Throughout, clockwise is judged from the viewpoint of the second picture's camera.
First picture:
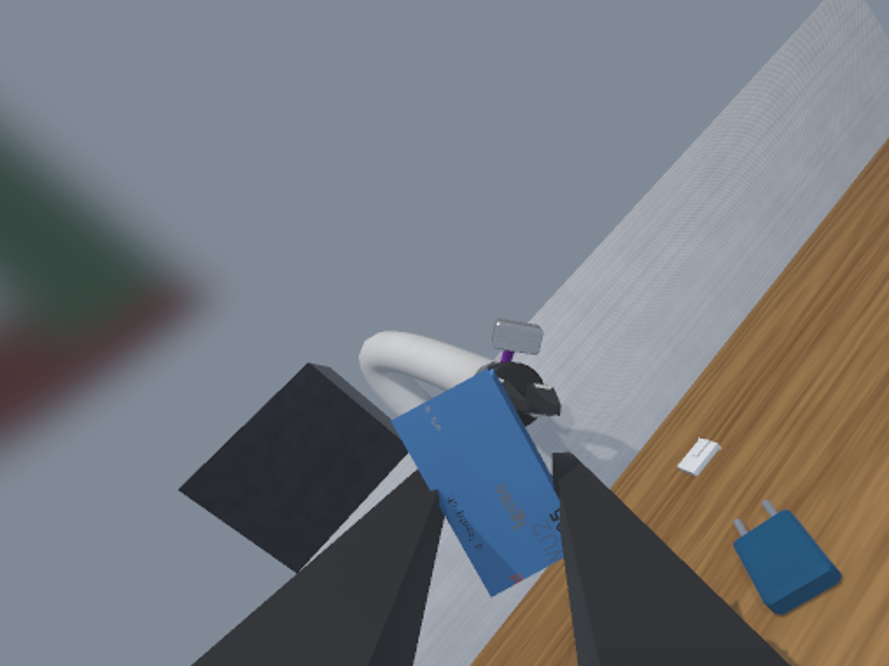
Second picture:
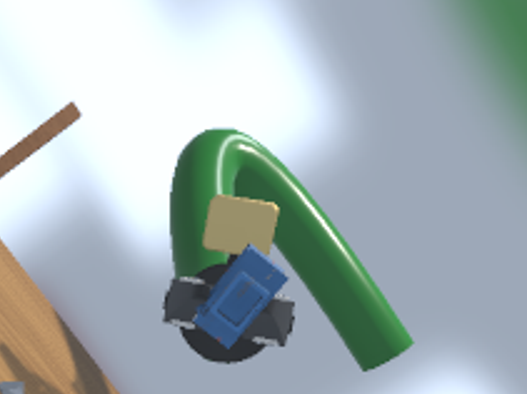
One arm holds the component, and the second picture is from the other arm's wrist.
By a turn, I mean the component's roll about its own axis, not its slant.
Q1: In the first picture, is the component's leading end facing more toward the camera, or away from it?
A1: away

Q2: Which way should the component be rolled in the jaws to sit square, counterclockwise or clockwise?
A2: counterclockwise
